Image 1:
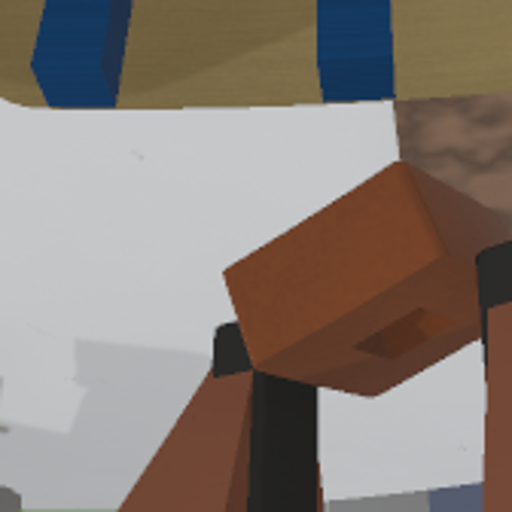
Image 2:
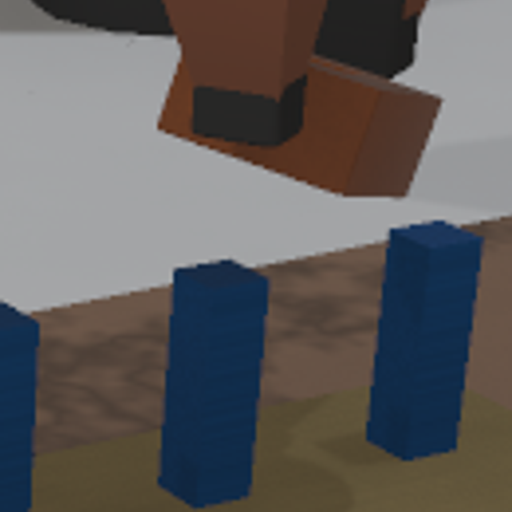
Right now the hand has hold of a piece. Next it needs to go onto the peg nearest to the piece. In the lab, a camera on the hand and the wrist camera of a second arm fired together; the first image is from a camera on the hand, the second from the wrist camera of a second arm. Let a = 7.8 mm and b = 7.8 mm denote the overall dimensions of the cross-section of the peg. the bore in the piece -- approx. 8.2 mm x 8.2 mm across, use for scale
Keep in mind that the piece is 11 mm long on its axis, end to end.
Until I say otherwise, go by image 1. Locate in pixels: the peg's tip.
[356, 80]

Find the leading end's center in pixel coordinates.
[366, 244]

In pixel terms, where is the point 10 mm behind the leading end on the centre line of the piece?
[401, 324]

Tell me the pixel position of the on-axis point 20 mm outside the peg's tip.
[359, 246]

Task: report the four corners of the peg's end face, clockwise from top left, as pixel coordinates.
[316, 60], [392, 56], [395, 98], [323, 102]

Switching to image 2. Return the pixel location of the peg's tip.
[221, 273]

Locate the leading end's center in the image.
[282, 164]

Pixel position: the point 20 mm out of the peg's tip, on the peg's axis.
[236, 99]

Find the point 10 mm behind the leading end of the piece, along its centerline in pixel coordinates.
[314, 73]

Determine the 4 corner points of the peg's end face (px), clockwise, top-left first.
[173, 269], [230, 258], [270, 278], [213, 289]

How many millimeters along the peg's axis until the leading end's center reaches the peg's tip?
15.1 mm

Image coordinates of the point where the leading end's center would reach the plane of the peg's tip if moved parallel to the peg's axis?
[270, 297]

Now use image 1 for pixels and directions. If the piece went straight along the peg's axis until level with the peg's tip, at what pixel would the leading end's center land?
[364, 126]

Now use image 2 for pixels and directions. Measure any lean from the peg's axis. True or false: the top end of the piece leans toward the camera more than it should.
False

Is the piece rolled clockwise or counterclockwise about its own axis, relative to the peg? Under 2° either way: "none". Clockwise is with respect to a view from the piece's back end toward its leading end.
counterclockwise

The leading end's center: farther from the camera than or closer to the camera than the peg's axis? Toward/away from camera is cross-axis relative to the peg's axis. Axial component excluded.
closer

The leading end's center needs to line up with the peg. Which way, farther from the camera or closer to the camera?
farther
